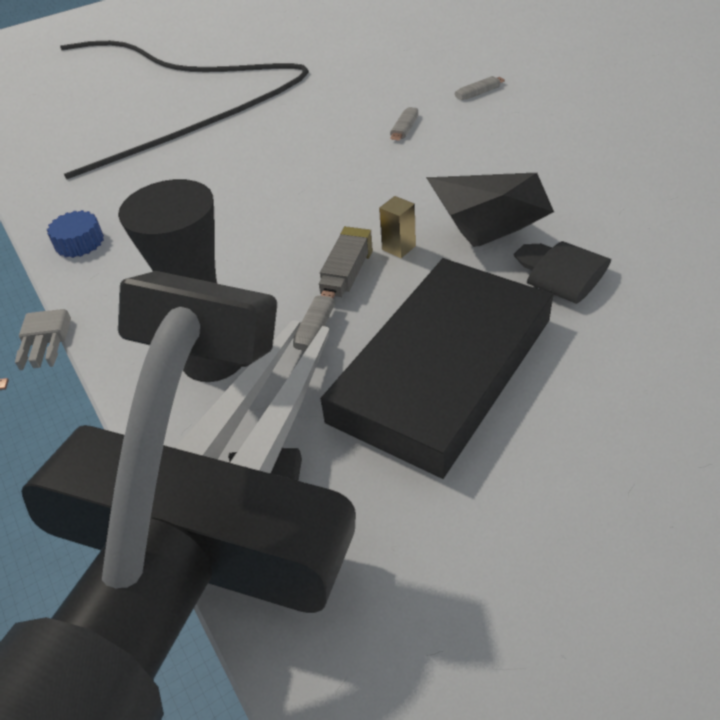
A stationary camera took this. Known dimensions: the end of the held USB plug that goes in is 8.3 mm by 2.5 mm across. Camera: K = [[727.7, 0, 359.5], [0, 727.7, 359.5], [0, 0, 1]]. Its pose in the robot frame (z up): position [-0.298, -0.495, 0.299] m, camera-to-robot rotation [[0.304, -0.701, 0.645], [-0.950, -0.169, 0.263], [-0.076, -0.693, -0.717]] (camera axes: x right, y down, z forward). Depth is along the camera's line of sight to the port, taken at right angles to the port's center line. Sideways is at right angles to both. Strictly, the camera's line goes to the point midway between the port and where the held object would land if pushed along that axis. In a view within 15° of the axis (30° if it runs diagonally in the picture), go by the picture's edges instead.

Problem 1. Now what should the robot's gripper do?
It's lined up and straight, so push it straight in.
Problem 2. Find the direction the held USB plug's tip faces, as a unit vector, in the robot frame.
[1.00, 0.00, 0.00]
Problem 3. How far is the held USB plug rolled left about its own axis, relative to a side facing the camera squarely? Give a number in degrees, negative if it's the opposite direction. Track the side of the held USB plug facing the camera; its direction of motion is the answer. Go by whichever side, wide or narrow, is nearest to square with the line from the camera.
26.0
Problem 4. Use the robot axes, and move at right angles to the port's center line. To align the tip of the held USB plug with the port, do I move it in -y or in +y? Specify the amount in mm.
0.0 mm
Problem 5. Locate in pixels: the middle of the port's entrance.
[330, 290]
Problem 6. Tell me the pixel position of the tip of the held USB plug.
[328, 293]
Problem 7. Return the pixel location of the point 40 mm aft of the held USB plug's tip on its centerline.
[305, 337]
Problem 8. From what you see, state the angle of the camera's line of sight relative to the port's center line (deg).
45.9°
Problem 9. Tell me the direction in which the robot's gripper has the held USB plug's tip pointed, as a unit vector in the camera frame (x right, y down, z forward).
[0.30, -0.70, 0.64]
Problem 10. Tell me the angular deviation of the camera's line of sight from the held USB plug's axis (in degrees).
46.2°
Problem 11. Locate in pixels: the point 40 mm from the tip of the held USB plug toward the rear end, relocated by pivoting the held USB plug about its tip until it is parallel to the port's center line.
[305, 337]
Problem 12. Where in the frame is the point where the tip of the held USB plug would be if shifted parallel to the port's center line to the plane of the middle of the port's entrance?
[330, 290]
